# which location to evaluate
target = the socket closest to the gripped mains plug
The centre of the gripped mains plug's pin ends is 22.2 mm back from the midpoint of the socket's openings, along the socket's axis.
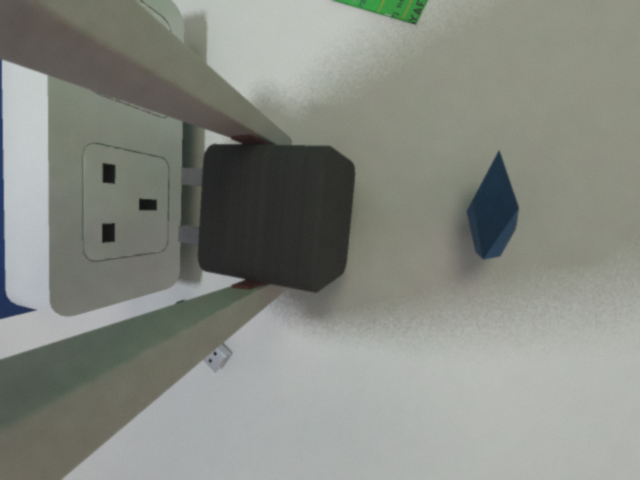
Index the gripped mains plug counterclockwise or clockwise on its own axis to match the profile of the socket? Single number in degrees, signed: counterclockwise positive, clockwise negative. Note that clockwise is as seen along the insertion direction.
0
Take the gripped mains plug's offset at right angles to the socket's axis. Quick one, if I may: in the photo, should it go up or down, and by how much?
Down, 0.7 mm
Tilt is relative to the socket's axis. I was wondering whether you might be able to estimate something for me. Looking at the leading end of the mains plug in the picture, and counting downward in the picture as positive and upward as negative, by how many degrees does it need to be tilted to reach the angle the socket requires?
+3°
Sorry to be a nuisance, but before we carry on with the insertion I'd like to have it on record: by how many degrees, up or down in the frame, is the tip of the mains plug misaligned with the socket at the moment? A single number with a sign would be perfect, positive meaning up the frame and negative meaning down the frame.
+3°
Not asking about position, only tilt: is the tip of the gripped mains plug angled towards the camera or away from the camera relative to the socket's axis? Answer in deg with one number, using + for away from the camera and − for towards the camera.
0
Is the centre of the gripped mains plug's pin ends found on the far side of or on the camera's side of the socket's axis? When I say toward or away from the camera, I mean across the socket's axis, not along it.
far side
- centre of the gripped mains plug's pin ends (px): [199, 205]
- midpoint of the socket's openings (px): [132, 204]
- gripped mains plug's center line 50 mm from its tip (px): [311, 217]
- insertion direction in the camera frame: [-0.94, -0.06, 0.34]
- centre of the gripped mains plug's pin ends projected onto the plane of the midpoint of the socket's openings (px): [159, 203]
